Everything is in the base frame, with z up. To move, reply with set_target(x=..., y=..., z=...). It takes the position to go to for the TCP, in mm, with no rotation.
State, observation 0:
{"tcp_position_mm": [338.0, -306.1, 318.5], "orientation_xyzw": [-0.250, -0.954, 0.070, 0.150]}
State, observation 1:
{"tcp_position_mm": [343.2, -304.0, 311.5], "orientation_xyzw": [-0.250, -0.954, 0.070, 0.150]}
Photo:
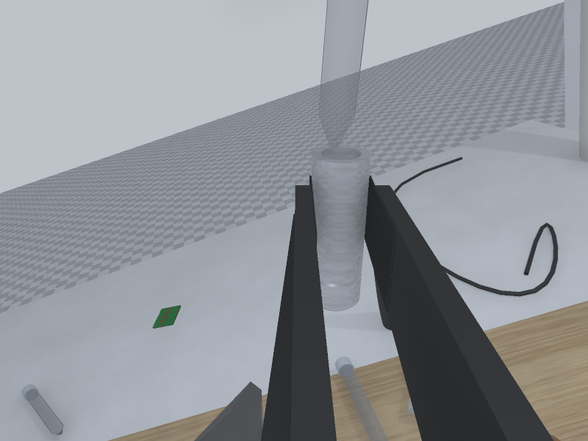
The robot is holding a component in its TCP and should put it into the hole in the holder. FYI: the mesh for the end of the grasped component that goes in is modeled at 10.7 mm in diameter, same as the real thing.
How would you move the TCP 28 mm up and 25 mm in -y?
set_target(x=343.2, y=-329.0, z=339.5)
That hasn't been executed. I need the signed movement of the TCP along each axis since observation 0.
[5.2, 2.1, -7.0]
